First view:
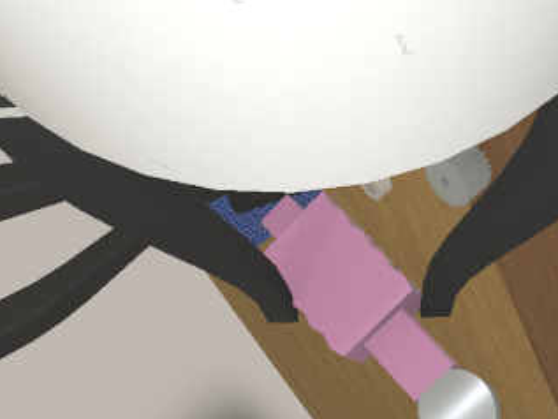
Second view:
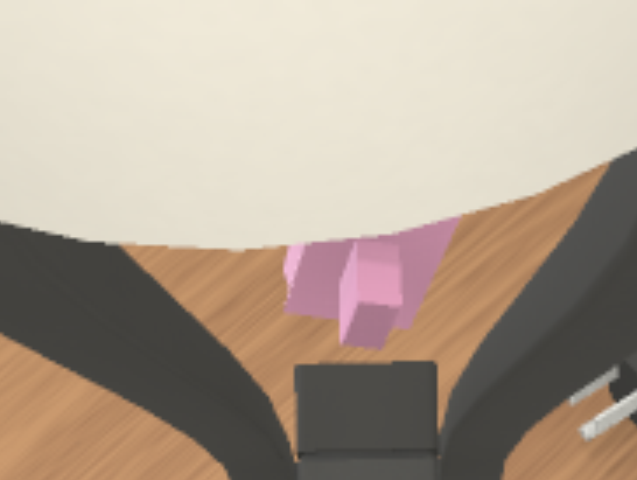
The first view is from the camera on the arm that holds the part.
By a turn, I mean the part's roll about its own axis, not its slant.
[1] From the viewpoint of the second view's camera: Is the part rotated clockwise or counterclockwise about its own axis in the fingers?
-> Clockwise
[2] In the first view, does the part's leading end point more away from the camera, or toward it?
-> Away
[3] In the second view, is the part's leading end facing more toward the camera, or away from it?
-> Toward
